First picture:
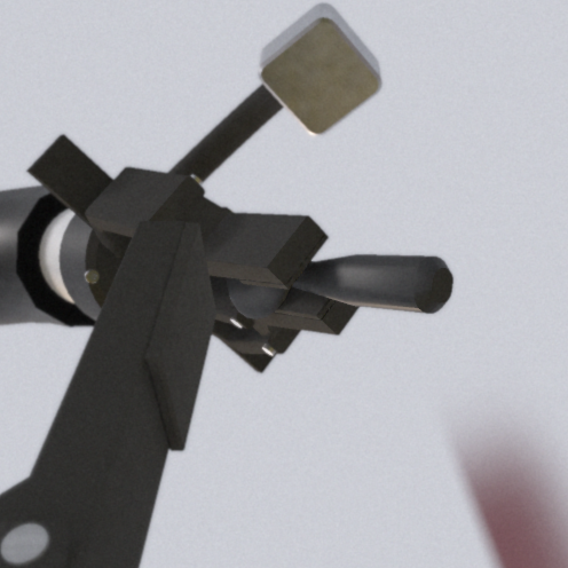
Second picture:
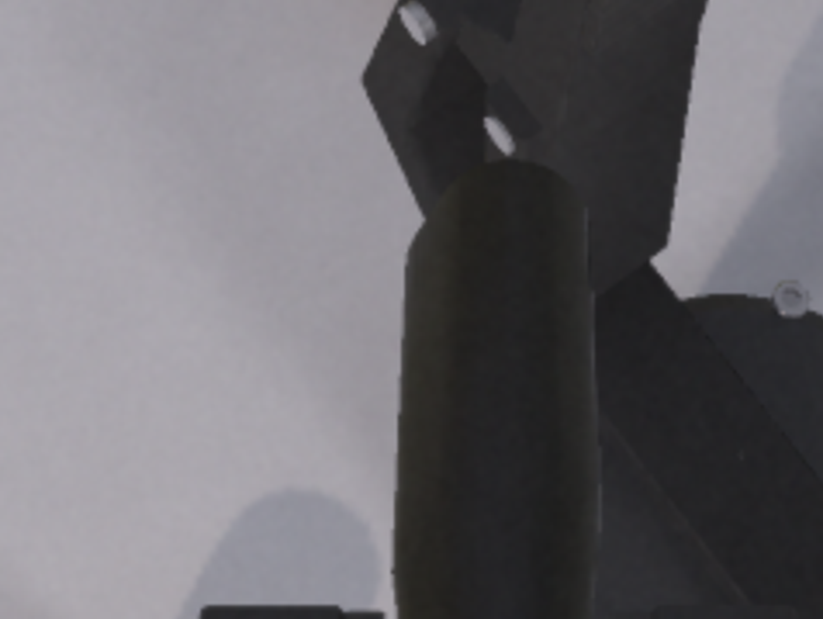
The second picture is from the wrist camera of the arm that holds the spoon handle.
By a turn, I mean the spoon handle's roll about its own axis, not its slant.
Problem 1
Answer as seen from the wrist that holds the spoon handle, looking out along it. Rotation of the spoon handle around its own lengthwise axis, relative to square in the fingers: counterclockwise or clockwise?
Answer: clockwise
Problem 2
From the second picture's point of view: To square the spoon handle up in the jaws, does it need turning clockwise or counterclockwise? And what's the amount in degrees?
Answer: 32 degrees counterclockwise
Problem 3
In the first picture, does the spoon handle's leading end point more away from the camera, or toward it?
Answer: toward
